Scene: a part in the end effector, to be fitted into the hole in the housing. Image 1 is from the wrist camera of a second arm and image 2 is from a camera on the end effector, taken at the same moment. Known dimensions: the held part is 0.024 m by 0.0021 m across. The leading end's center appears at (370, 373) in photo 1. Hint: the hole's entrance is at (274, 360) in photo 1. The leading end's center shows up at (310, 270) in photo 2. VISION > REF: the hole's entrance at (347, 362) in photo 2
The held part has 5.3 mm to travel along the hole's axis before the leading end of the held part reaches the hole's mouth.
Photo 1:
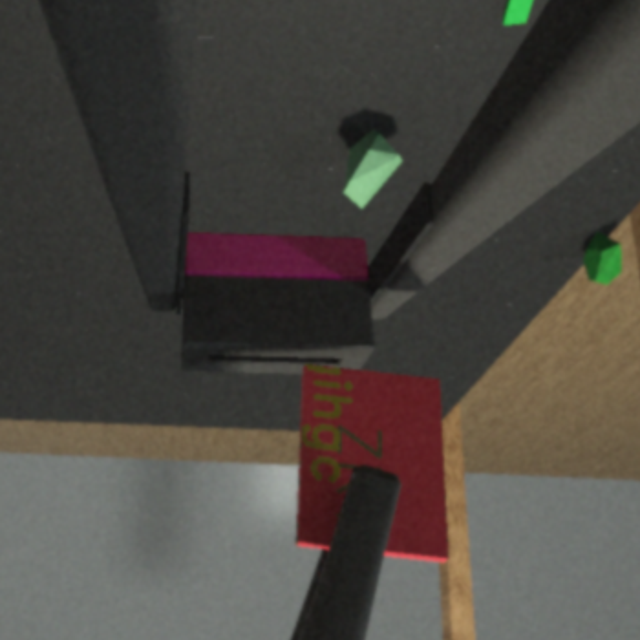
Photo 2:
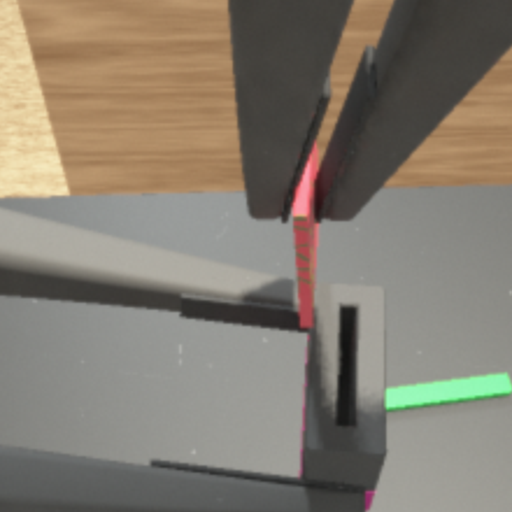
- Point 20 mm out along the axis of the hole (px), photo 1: (277, 462)
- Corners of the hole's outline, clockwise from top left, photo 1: (208, 355), (341, 358), (337, 365), (207, 362)
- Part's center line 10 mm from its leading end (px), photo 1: (370, 425)
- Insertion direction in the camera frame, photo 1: [0.01, -0.95, 0.33]
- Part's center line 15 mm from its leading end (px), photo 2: (307, 219)
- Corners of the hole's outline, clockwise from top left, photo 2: (340, 304), (357, 305), (355, 426), (336, 425)
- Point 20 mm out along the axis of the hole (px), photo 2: (360, 293)
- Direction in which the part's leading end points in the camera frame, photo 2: [0.11, 0.49, 0.87]
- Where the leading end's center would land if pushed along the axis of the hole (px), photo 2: (308, 287)
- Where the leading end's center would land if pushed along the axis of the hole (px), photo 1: (368, 346)
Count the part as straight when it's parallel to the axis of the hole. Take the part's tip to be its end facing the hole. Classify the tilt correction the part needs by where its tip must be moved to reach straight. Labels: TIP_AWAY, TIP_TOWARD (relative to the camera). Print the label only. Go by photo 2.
TIP_TOWARD
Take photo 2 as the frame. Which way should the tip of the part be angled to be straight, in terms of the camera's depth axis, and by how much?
Toward the camera, 6°
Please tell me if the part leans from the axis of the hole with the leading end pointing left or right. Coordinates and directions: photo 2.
Right
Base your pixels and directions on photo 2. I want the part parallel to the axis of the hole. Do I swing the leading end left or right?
Left
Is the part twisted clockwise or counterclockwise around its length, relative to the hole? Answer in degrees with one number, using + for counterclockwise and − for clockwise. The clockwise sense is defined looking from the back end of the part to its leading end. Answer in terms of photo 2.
0
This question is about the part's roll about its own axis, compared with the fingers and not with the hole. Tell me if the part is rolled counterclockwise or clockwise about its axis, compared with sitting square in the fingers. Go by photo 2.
Clockwise
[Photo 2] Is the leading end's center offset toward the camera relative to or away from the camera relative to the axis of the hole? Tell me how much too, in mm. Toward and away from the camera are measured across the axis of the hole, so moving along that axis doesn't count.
15 mm away
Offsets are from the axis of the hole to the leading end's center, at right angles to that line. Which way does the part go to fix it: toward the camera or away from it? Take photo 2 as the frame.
Toward the camera, 15 mm.
